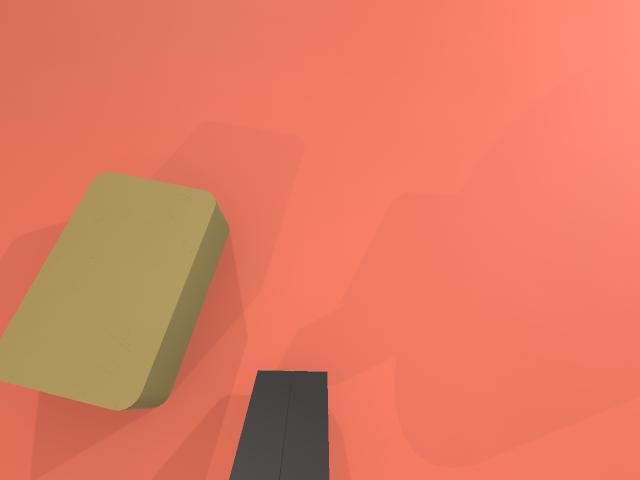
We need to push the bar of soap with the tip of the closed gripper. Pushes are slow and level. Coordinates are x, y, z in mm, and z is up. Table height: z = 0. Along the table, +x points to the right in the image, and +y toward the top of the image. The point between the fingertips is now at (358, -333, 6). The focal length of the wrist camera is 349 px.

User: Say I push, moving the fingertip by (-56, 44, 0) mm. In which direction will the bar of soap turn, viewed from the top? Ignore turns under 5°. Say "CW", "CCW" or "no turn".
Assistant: CCW

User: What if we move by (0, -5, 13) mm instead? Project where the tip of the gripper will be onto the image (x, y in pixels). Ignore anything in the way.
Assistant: (290, 394)
